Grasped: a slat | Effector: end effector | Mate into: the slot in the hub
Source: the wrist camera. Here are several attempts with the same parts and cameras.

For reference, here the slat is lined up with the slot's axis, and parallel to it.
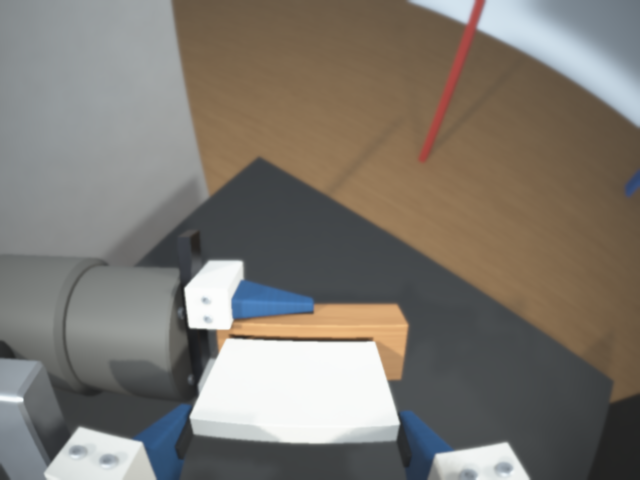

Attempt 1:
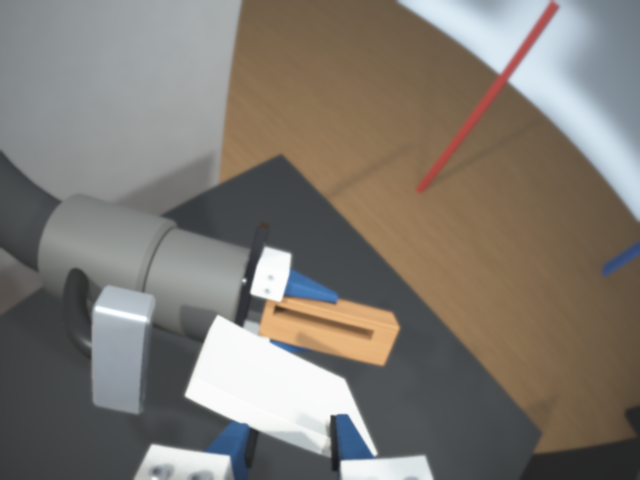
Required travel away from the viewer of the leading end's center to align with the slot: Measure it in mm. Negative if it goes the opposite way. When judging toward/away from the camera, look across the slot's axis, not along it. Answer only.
13.4
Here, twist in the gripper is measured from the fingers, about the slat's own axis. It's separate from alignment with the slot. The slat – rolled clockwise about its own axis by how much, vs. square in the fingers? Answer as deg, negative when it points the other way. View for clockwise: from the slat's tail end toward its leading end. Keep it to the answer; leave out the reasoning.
31.0
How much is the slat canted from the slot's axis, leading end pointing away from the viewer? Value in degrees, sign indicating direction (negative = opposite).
5.4
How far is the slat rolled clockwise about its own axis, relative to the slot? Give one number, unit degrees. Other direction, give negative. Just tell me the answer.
16.0
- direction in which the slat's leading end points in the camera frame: [-0.15, -0.13, 0.98]

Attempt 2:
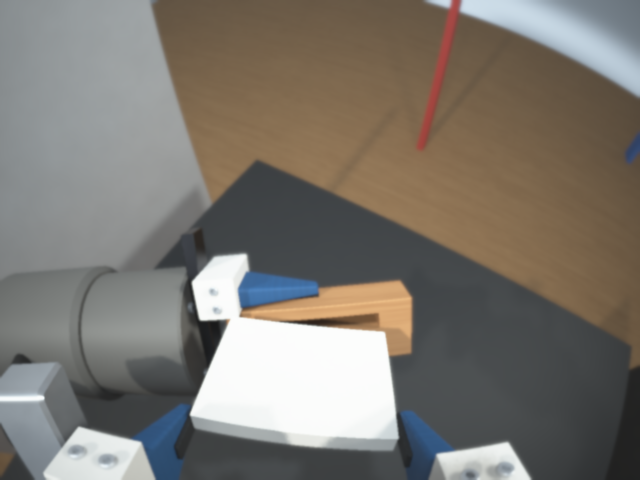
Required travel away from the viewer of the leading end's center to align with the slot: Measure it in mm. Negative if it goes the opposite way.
3.3
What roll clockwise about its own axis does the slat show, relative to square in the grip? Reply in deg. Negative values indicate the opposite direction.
3.3
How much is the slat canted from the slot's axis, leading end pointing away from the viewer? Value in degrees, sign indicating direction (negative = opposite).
-11.7
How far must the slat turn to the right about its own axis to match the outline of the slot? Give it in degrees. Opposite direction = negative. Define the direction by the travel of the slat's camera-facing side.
-9.7
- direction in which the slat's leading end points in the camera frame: [0.06, -0.41, 0.91]

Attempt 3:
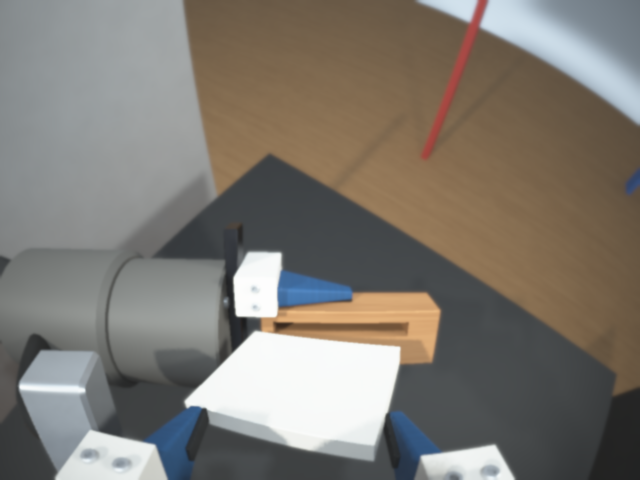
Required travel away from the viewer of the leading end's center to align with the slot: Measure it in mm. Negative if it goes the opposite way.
1.8
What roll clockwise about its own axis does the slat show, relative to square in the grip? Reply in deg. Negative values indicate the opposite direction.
-5.1
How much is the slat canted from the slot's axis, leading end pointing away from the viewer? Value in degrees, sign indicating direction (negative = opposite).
-0.7
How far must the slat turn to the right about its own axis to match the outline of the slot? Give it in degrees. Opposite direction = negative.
4.6
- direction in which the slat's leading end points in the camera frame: [0.32, -0.25, 0.91]
